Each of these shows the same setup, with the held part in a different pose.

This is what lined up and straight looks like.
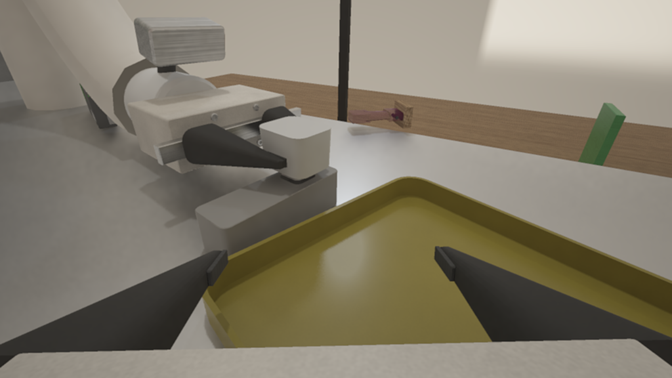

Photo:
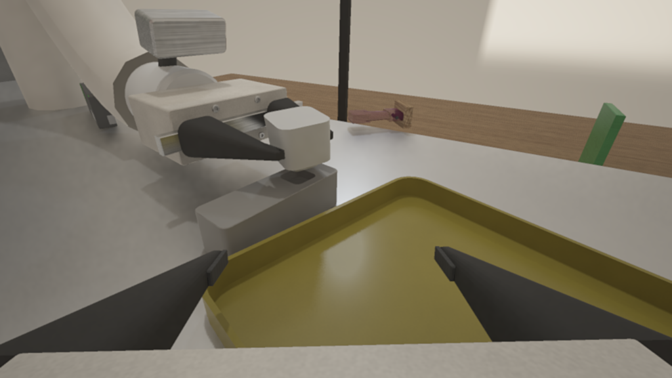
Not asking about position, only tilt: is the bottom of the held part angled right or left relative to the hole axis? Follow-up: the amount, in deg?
Right, 4°
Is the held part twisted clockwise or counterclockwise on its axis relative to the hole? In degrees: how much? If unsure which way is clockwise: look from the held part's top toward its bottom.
Clockwise, 22°
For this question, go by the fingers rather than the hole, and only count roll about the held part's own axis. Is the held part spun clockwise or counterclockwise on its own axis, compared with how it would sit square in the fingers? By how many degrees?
Clockwise, 22°
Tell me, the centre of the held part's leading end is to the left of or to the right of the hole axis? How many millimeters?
Right, 3 mm
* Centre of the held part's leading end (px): [301, 164]
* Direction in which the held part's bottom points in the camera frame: [0.04, 0.85, 0.52]
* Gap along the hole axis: 8 mm

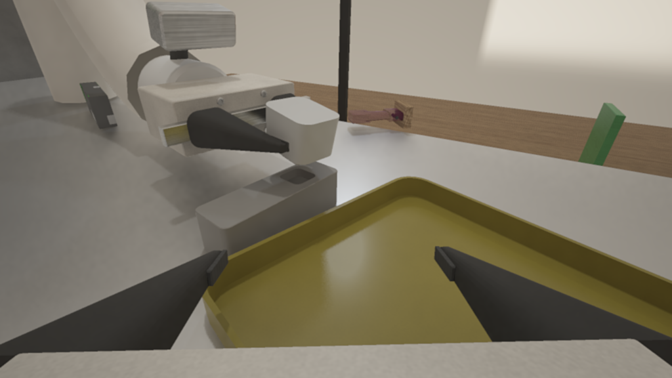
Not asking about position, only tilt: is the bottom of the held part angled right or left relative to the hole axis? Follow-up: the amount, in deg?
Left, 7°
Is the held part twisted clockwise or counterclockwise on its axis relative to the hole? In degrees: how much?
Clockwise, 4°
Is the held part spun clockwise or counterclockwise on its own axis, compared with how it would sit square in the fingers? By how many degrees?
0°
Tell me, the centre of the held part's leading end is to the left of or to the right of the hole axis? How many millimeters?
Right, 1 mm
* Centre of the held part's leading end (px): [298, 156]
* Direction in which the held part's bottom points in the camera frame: [-0.15, 0.81, 0.56]
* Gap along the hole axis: 13 mm

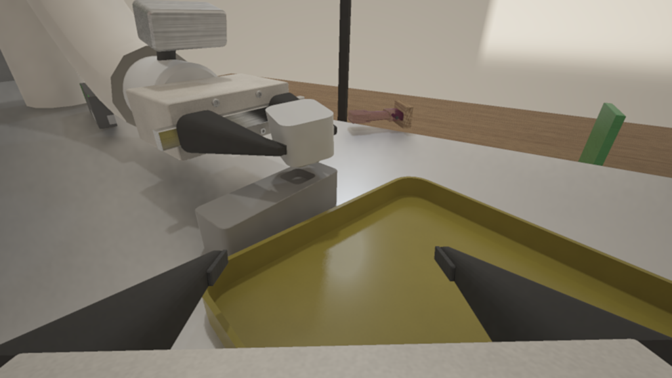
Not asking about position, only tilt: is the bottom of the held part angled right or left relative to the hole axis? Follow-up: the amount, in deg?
Right, 5°
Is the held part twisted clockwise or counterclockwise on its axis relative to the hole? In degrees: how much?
Clockwise, 24°
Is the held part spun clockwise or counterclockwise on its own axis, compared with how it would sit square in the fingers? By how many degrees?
Clockwise, 24°
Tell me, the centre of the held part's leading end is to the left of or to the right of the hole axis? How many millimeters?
Right, 5 mm
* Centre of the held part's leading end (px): [304, 159]
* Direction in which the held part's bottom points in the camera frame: [0.05, 0.82, 0.56]
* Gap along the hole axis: 12 mm

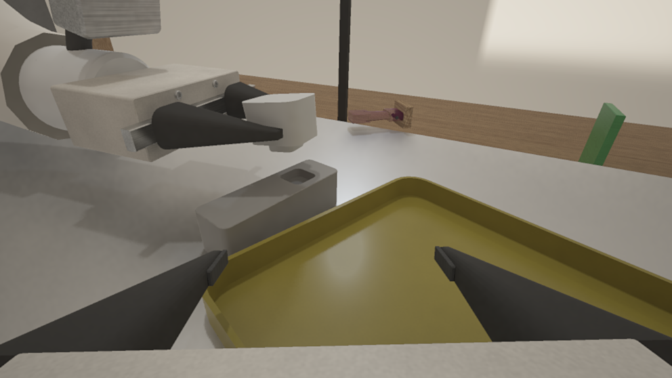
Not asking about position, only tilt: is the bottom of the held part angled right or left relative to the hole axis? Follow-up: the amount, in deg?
Right, 5°
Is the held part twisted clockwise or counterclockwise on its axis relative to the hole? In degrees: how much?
Counterclockwise, 16°
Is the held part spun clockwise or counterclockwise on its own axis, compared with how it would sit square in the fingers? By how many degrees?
Clockwise, 5°
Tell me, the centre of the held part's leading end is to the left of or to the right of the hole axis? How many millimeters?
Left, 6 mm
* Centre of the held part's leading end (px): [287, 148]
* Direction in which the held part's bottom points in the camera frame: [0.08, 0.91, 0.42]
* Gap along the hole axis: 17 mm

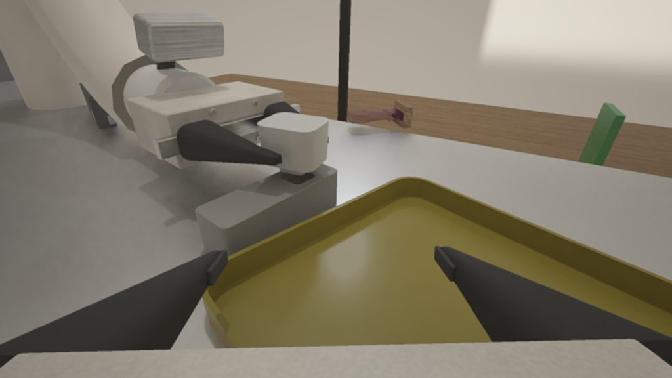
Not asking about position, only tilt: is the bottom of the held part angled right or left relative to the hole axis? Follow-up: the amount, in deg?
0°
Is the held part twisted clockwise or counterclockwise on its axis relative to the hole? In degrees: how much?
Counterclockwise, 18°
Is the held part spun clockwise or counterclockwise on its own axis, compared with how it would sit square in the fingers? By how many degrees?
Counterclockwise, 18°
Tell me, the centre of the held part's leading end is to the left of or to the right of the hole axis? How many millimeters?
Left, 1 mm
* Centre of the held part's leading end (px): [296, 168]
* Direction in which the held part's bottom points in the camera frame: [-0.02, 0.87, 0.49]
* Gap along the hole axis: 4 mm

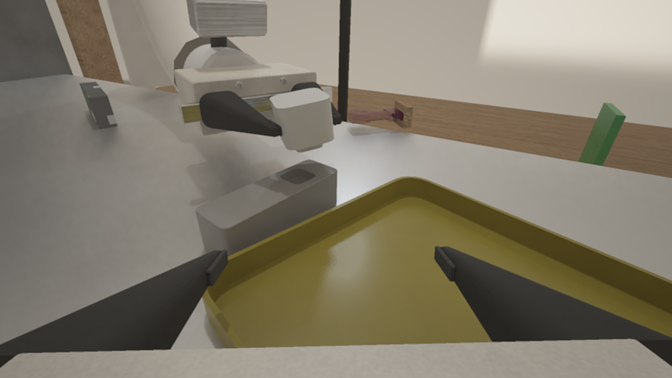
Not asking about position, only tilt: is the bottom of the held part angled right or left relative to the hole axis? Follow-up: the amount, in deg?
Right, 9°
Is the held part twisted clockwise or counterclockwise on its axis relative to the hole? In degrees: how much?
Clockwise, 33°
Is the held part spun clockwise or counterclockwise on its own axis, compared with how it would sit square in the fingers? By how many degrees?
Clockwise, 17°
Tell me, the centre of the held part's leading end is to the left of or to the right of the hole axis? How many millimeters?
Right, 7 mm
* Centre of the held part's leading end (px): [307, 145]
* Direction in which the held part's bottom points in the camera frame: [0.13, 0.85, 0.50]
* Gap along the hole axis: 18 mm

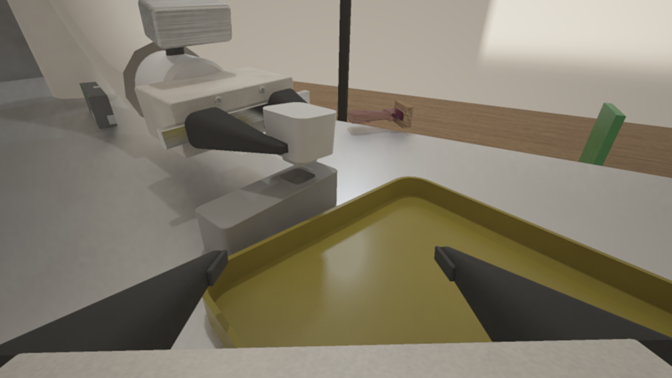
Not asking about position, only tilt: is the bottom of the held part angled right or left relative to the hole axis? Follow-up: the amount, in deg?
Left, 2°
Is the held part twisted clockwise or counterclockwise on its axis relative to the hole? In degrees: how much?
Clockwise, 4°
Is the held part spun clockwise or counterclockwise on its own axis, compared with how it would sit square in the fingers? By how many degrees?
0°
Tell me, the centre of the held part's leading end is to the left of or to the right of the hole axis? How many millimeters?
Right, 2 mm
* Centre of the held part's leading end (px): [300, 159]
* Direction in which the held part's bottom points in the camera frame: [-0.04, 0.89, 0.45]
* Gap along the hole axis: 12 mm
